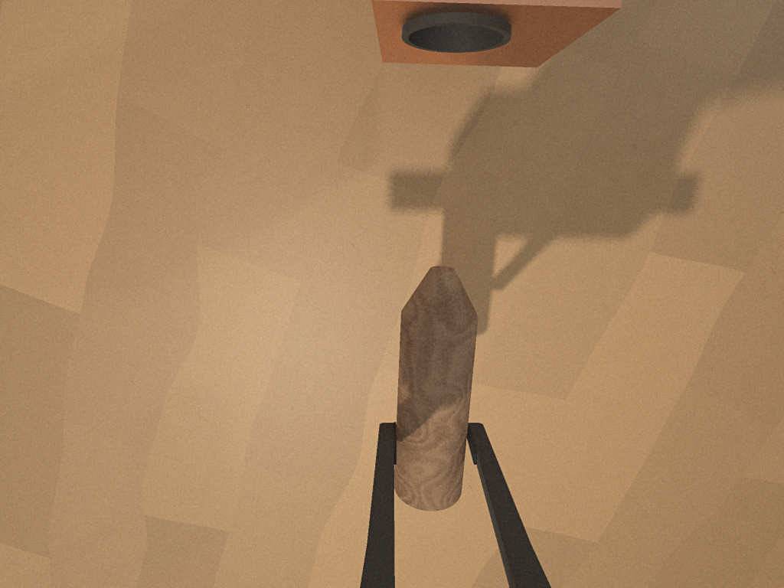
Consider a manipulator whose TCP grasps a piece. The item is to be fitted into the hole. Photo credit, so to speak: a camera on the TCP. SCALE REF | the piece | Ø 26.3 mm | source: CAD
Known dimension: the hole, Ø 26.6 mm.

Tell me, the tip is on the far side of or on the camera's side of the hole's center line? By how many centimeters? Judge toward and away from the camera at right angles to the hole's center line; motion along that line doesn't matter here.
0.33 cm to the far side
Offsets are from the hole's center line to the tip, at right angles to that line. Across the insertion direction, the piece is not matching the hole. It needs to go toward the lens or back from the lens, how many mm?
Toward the lens, 3.3 mm.
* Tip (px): [442, 268]
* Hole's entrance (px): [455, 39]
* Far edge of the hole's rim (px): [454, 51]
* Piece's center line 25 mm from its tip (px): [437, 338]
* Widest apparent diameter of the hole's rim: 95 px
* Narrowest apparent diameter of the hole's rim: 26 px
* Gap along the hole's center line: 6.68 cm
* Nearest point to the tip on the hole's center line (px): [439, 270]
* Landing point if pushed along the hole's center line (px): [457, 42]
